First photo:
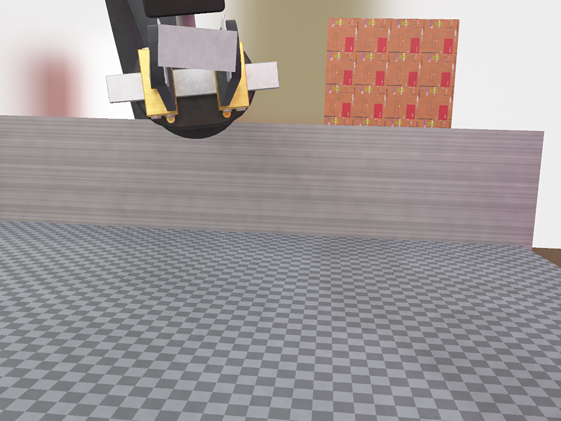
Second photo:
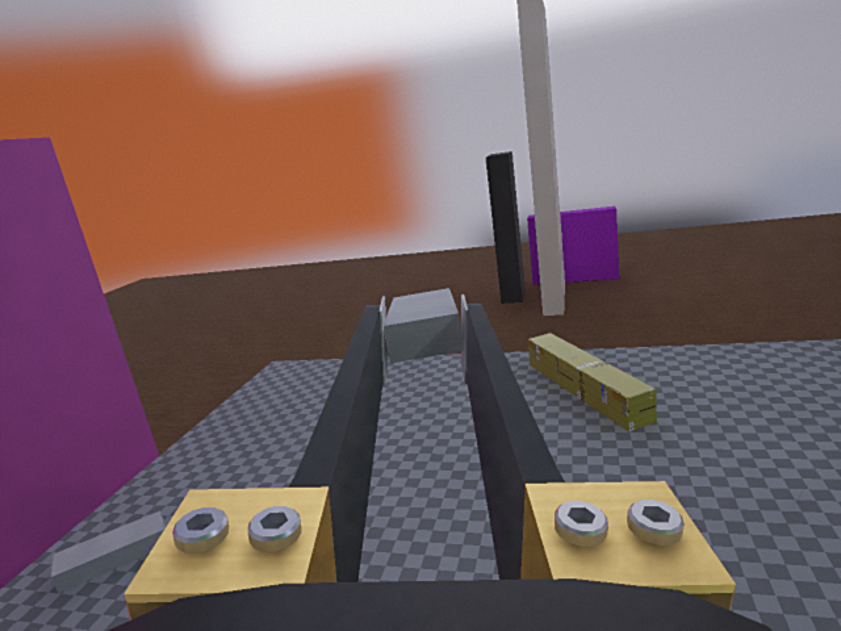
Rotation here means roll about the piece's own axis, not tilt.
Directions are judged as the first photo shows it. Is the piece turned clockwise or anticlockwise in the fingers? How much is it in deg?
Clockwise, 8.8°
